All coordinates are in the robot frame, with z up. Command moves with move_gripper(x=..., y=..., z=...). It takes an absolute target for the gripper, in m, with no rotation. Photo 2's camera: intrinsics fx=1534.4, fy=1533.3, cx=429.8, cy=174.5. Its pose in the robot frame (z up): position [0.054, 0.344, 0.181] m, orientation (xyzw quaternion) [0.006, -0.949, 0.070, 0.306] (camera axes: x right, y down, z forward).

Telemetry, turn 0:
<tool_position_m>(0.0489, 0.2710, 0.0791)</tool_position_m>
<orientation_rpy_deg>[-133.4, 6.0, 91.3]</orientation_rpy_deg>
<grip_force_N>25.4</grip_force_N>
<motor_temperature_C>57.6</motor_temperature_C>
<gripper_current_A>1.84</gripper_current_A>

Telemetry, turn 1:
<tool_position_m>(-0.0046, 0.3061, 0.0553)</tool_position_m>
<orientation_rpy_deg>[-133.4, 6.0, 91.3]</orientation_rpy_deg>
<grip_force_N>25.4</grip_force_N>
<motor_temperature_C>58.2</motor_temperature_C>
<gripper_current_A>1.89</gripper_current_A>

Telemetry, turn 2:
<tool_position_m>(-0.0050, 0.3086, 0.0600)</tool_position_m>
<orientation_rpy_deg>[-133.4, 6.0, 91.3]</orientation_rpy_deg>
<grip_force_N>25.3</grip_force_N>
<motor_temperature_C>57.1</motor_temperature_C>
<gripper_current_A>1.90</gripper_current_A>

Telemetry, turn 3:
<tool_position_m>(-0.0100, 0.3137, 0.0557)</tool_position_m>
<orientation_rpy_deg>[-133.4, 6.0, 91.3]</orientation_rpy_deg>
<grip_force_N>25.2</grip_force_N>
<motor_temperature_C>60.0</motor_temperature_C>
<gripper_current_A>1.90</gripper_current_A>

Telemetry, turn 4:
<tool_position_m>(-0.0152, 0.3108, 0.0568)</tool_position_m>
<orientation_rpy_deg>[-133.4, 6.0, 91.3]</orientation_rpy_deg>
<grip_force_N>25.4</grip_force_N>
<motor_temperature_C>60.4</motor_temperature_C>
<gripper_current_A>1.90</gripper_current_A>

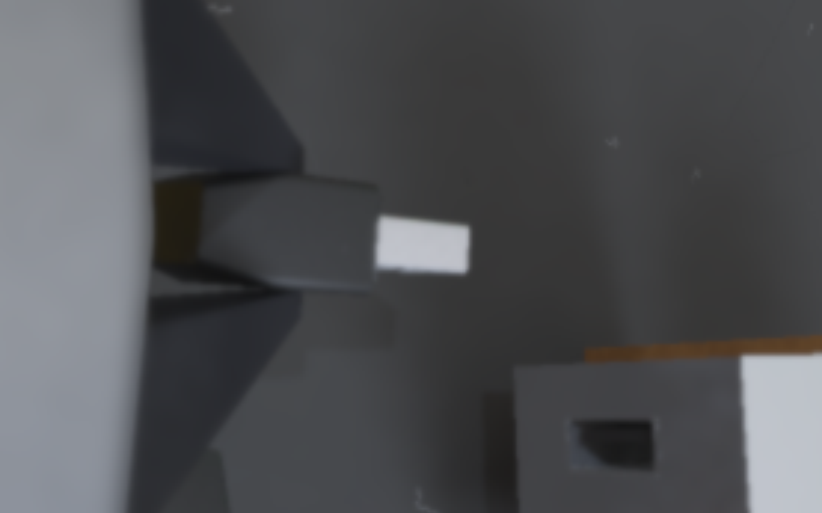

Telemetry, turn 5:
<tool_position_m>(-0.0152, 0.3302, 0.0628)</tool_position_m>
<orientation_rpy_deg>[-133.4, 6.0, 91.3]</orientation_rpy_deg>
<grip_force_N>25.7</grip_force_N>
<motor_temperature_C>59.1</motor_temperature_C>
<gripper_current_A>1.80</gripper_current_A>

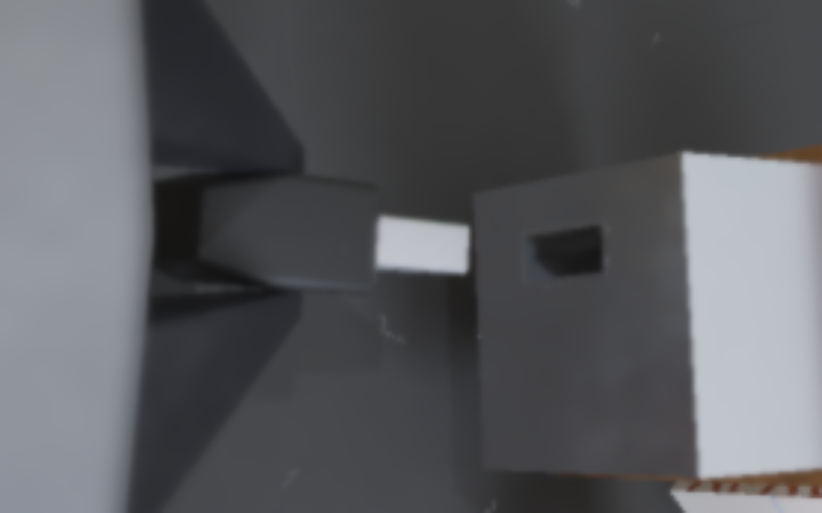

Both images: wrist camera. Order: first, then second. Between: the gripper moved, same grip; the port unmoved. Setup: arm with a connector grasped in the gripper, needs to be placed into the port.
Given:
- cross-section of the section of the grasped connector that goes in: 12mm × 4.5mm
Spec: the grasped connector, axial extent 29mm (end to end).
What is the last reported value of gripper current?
1.80 A

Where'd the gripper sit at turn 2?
(-0.0050, 0.3086, 0.0600)
